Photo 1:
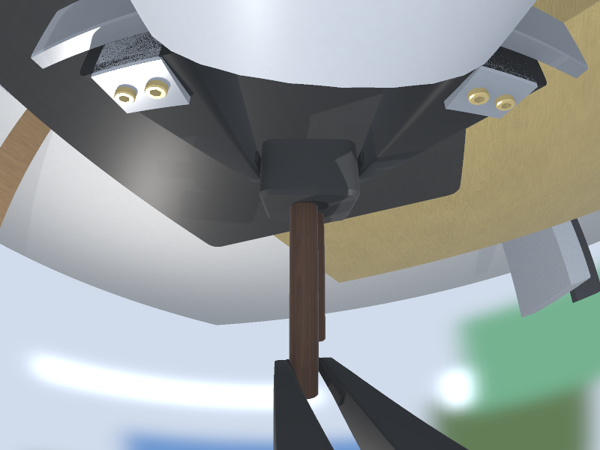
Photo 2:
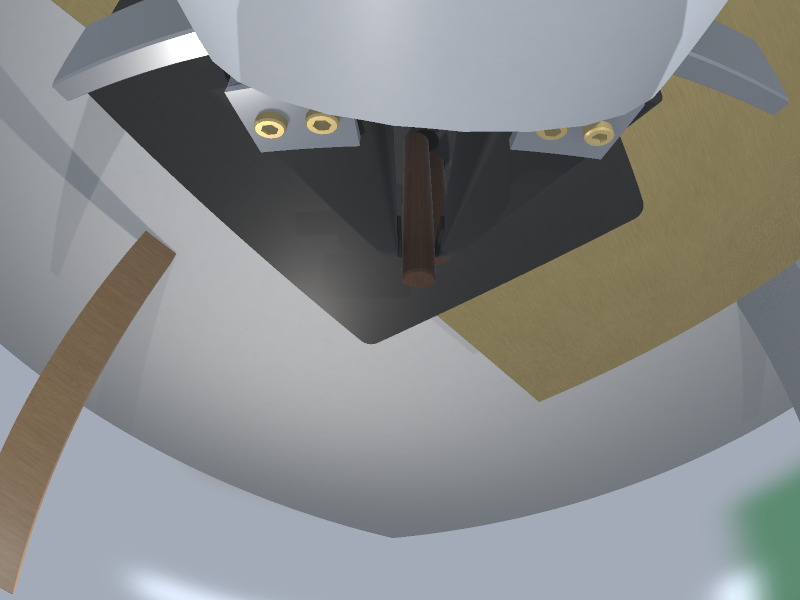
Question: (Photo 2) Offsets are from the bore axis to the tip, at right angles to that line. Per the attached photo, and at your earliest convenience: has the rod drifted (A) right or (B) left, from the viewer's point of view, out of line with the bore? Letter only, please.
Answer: B
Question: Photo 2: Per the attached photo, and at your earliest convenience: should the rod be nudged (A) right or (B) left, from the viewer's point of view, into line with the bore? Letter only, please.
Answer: A
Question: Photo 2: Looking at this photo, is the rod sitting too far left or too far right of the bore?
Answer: It's sitting too far left.
